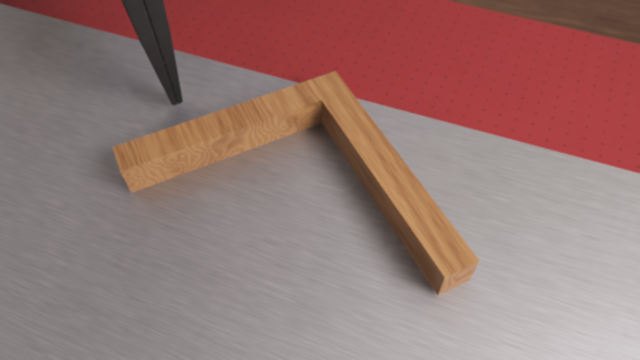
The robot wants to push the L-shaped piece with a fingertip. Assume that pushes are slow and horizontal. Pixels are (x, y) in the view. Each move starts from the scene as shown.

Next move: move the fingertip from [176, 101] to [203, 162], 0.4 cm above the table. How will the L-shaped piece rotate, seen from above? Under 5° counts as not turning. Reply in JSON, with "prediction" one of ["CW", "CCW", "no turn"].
{"prediction": "CCW"}

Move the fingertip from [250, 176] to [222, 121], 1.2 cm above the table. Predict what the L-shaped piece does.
It slides, and turns clockwise by about 10° (seen from above).

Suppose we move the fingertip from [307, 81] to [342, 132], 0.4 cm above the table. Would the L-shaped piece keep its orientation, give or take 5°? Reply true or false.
false
